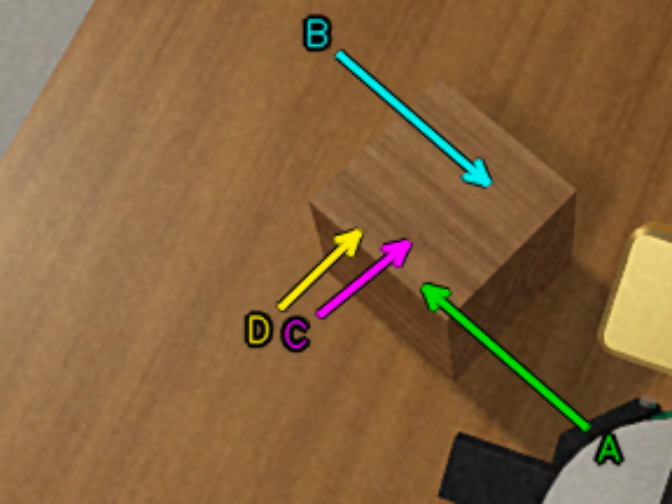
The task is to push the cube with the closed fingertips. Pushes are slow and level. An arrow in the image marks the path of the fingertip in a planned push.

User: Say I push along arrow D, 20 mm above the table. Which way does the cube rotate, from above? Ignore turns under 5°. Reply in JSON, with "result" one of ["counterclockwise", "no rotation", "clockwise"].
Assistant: {"result": "clockwise"}
